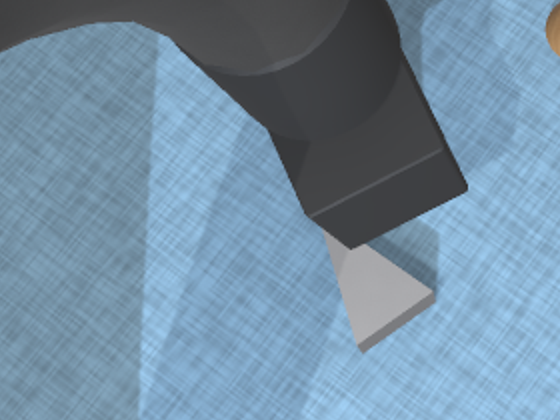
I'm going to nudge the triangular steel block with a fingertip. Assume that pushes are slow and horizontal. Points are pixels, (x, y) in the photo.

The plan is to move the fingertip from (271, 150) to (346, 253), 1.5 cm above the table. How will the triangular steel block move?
It slides along with almost no turn.

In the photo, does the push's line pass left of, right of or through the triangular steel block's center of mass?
Through it

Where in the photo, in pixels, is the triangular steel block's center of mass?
(371, 287)

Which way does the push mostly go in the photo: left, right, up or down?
down
